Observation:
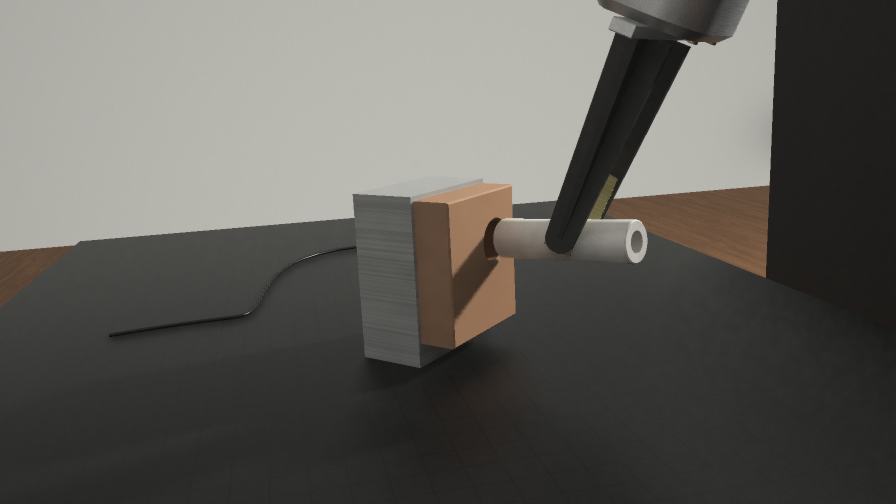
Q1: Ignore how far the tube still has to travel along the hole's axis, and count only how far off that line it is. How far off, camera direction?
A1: 4.8 mm too far from the camera.
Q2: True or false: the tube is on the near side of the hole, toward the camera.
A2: False
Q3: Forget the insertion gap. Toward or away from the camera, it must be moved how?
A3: Toward the camera
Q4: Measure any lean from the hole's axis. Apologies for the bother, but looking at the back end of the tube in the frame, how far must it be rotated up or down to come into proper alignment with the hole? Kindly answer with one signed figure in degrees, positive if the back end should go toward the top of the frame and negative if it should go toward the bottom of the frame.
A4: -2.5°
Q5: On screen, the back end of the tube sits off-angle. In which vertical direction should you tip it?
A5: Down
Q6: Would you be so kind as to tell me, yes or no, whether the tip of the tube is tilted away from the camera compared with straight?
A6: Yes
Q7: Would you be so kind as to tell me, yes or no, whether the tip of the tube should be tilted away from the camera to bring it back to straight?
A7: No
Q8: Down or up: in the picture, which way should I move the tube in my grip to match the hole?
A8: down
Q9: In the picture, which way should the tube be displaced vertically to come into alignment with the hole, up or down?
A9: Down
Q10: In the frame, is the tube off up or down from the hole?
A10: up
